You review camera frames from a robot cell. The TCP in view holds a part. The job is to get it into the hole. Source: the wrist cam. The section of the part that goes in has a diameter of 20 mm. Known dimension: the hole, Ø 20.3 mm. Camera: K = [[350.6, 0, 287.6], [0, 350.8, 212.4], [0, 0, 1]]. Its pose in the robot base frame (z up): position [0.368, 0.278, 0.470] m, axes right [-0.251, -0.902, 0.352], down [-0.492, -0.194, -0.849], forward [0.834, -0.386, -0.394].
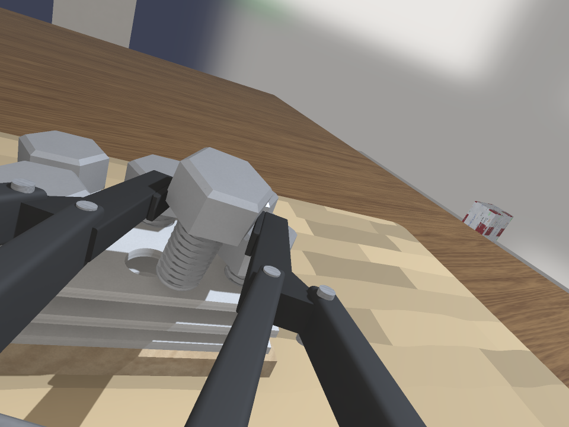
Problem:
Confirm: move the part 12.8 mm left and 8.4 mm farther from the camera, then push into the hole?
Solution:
No. Swing the part's back end 8 degrees left and 9 degrees farther from the camera, pivoting on its tip. Then make that move, and guide it straight in.

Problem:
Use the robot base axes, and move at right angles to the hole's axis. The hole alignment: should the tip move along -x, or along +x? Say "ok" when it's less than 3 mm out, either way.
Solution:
+x

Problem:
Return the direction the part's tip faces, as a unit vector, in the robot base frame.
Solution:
[0.17, 0.12, -0.98]

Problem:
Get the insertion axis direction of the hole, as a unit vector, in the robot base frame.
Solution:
[0.00, 0.00, -1.00]
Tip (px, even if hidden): (178, 273)
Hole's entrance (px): (149, 261)
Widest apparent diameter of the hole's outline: 49 px
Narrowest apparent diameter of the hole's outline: 28 px
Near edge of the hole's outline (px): (144, 276)
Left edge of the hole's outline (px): (125, 257)
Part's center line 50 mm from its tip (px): (226, 183)
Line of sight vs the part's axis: 44 degrees
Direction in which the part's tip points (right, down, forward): [-0.50, 0.72, 0.48]
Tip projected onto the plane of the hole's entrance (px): (176, 279)
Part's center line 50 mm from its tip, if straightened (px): (209, 168)
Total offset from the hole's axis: 15.3 mm
